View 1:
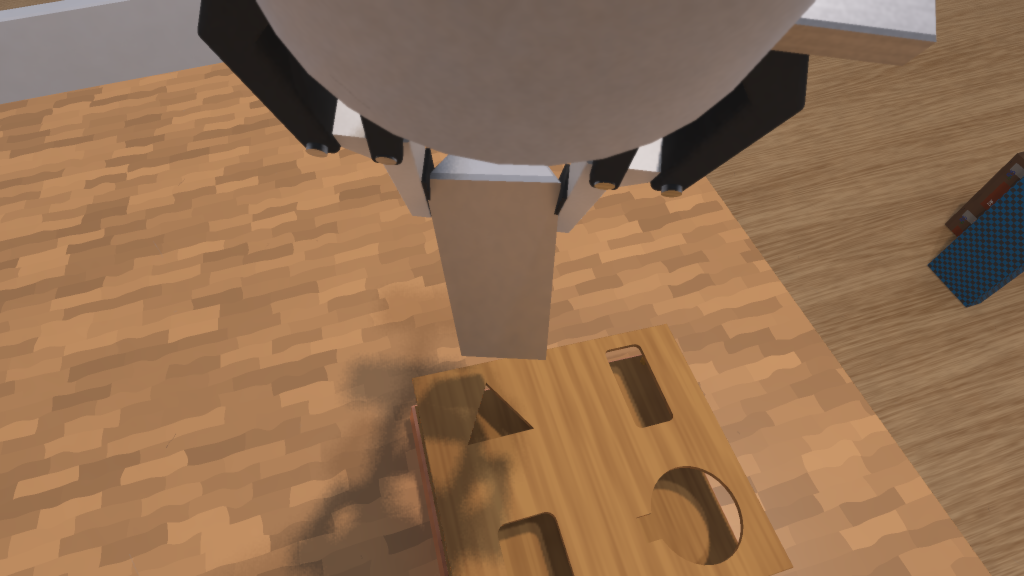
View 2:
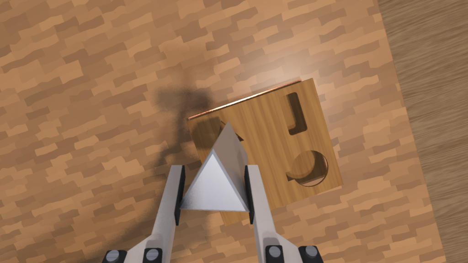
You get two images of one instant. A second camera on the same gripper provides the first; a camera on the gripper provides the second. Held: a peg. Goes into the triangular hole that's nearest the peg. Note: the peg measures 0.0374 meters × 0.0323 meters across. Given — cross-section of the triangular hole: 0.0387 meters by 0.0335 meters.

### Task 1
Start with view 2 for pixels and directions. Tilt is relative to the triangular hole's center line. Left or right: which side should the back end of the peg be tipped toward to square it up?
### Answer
Right

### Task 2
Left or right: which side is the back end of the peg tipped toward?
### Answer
Left

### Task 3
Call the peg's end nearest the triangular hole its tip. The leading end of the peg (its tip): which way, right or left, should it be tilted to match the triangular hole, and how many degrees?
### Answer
Left, 7°

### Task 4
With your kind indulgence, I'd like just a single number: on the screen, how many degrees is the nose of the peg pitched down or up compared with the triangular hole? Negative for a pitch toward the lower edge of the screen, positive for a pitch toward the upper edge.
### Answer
+2°

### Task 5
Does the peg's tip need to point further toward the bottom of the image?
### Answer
Yes

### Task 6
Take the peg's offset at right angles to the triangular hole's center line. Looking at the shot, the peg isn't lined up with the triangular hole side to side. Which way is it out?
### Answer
Left

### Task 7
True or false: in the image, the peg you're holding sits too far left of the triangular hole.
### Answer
True

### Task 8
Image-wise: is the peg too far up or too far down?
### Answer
Too far up

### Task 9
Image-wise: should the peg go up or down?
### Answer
Down

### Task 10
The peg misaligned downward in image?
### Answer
No

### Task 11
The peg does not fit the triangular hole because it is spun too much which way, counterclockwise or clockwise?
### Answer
clockwise
